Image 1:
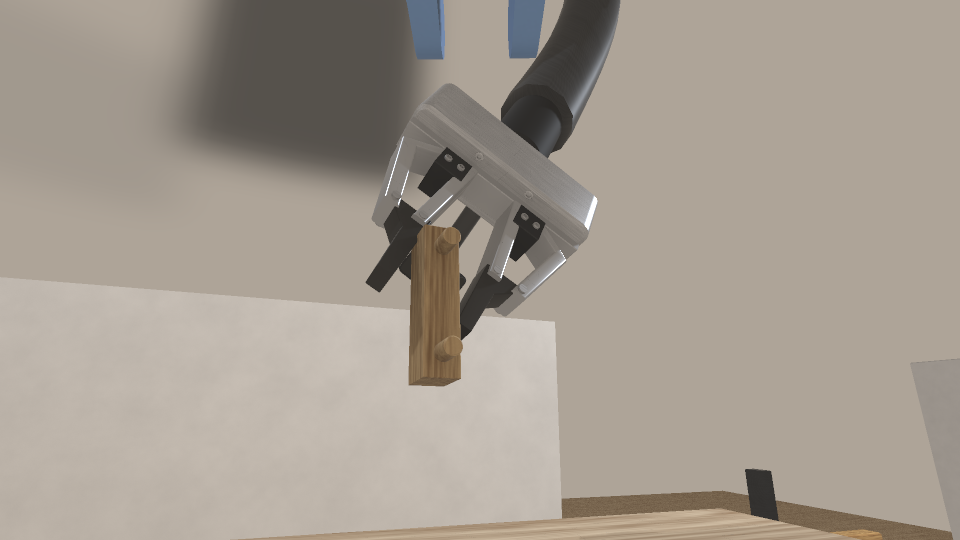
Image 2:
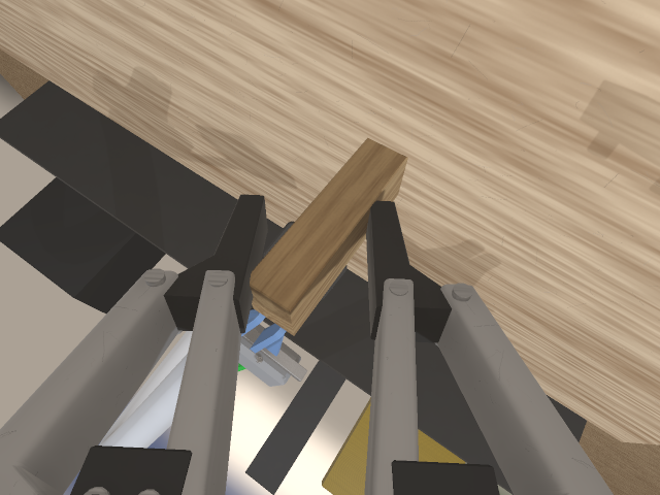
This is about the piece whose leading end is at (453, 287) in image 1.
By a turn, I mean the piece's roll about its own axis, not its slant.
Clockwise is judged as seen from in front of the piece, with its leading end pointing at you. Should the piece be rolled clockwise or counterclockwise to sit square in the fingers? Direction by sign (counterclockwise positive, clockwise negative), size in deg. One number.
-31.3
